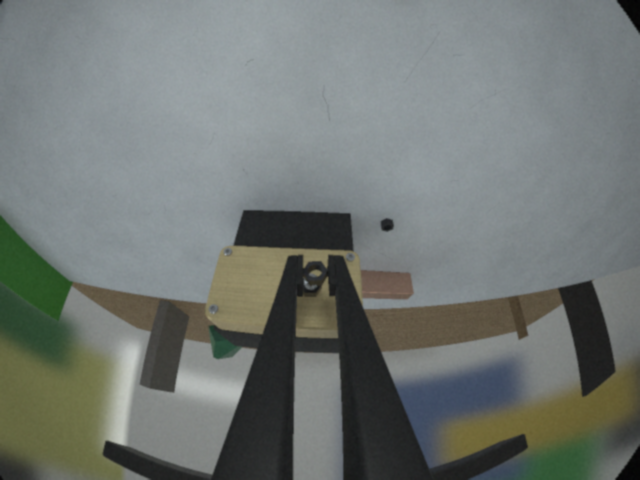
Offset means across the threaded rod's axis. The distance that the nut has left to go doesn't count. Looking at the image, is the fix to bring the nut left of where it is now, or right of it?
The fix is to bring it left.
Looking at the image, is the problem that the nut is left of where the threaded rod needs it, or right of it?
It's right of it.
